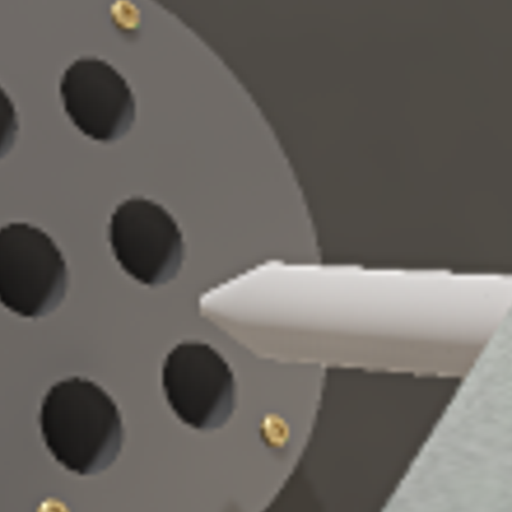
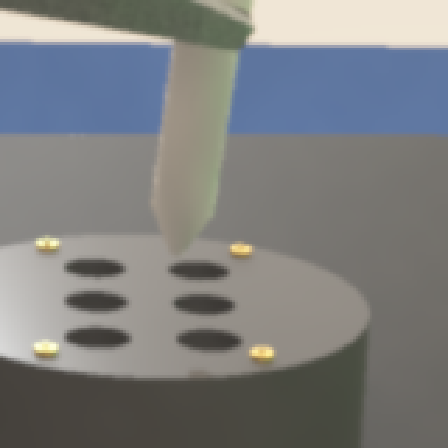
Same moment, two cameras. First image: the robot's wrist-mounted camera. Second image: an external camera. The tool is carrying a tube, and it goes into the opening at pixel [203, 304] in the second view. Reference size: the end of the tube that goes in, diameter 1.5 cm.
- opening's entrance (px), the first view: (147, 241)
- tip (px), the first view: (207, 305)
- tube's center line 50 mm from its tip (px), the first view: (467, 326)
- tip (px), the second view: (176, 251)
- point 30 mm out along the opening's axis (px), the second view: (207, 187)
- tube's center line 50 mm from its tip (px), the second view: (201, 77)
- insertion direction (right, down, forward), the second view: [-0.07, 0.89, 0.45]
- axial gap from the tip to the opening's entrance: 18.4 mm
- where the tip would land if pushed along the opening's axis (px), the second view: (174, 323)
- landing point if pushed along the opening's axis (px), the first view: (142, 333)

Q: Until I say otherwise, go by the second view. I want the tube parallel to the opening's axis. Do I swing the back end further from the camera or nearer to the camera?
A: further

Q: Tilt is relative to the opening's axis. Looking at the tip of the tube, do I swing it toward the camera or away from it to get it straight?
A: Toward

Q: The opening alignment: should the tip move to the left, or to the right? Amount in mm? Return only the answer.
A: right, 7.2 mm

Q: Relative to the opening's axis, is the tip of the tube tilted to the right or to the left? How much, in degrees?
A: left, 5.5 degrees

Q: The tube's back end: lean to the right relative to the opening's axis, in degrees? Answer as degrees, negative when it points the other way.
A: +5.5

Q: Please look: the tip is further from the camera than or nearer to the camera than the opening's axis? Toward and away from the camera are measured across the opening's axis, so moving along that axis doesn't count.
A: nearer

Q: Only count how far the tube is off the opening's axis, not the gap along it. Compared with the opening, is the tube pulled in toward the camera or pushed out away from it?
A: Pulled in
